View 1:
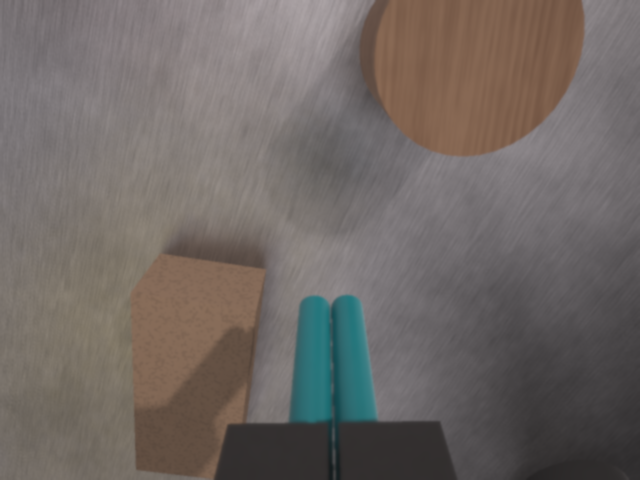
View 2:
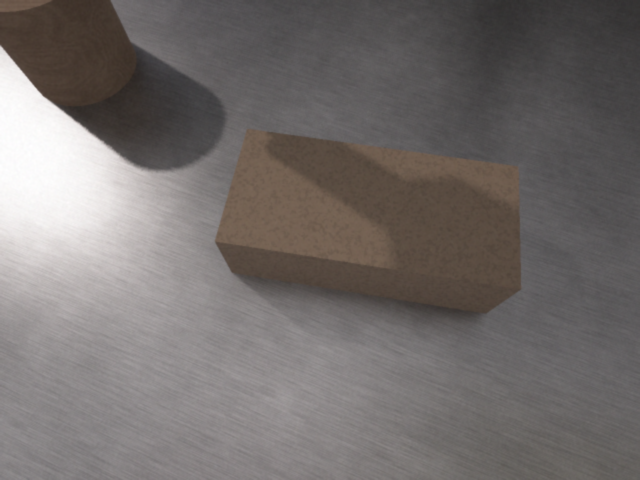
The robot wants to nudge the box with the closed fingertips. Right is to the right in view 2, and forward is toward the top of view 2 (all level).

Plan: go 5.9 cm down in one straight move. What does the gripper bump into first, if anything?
Nothing
